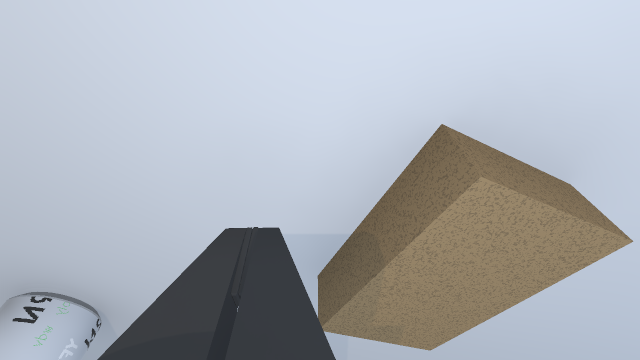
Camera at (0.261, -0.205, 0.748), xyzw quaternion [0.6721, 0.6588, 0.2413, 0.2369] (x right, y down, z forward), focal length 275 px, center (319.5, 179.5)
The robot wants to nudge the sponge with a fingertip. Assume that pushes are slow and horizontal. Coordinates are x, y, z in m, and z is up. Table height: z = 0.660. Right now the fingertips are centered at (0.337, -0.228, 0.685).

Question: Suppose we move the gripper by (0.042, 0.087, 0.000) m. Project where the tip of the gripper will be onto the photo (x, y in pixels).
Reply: (463, 290)

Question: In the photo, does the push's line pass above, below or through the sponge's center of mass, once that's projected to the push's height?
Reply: Through it

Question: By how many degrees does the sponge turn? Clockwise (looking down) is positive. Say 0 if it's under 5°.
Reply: 0
